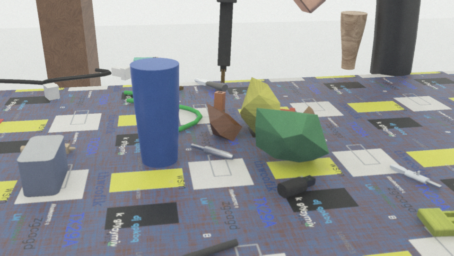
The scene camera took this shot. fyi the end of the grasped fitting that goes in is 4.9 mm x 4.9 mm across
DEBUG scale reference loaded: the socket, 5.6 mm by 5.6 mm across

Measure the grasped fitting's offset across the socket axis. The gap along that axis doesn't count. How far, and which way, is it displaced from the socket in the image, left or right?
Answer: 3 mm right
